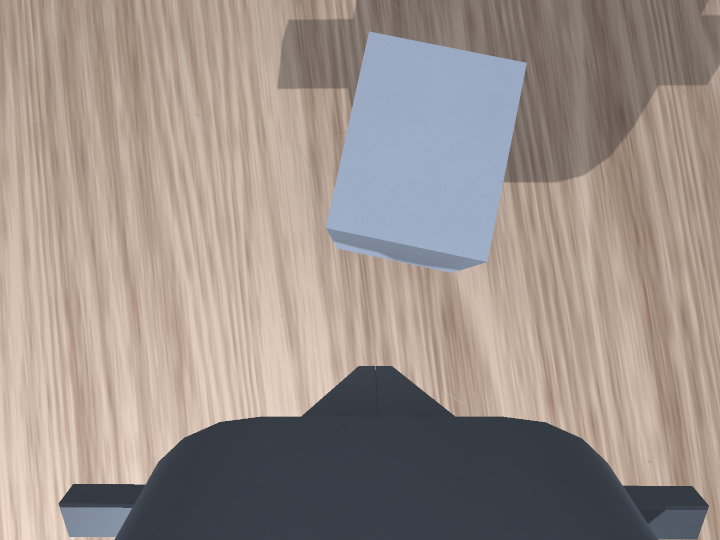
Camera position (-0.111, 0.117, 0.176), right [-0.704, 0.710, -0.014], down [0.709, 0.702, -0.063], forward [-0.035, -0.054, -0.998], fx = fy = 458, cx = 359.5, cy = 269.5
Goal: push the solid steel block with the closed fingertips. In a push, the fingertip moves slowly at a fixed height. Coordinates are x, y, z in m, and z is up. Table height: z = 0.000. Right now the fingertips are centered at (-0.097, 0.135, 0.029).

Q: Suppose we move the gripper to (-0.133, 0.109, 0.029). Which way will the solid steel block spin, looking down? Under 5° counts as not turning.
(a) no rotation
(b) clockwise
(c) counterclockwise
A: a

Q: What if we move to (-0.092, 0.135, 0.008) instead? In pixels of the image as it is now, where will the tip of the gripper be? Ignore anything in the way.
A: (364, 372)

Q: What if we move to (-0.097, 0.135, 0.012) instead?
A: (374, 364)
